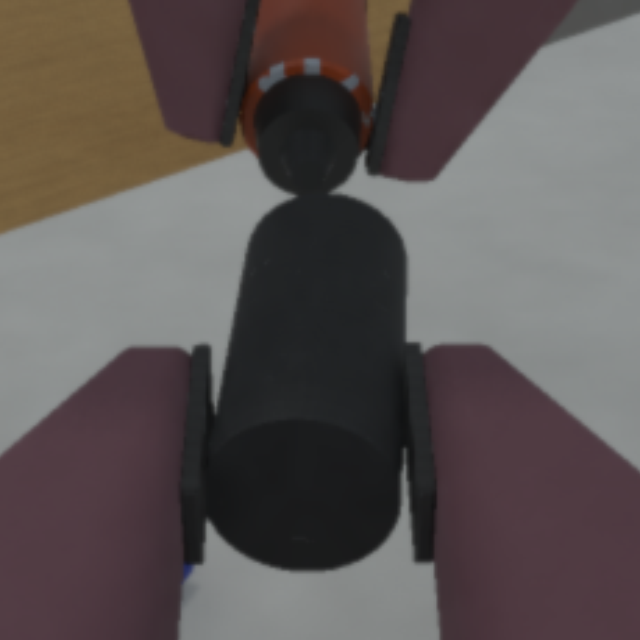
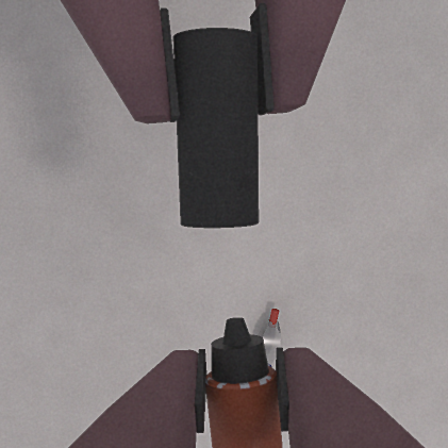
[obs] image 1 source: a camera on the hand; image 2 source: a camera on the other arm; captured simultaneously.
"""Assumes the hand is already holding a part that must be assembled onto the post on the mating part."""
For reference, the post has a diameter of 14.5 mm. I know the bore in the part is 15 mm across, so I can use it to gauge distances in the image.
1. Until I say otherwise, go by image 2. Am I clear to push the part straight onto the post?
Not yet. Tilt the part's back end 4.4° left, pivoting on its leading end. Shift the part 1.4 mm right and 3.3 mm away from the camera. Then slide it straight on.
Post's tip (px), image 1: (308, 175)
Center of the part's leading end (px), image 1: (326, 261)
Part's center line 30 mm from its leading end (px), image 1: (308, 431)
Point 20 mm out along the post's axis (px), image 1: (309, 265)
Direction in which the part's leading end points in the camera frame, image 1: [0.07, -0.53, 0.85]
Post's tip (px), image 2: (235, 319)
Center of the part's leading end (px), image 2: (219, 224)
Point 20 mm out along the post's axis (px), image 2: (227, 237)
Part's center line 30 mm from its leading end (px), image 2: (216, 84)
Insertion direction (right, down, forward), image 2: [0.09, 0.97, 0.23]
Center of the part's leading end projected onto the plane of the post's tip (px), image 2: (229, 323)
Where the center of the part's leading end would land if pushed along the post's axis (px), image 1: (323, 154)
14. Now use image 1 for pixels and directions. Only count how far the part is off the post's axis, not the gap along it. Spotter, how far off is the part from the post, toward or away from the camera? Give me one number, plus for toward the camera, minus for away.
+3.0 mm
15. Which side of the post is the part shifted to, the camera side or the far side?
The camera side, 3.0 mm.
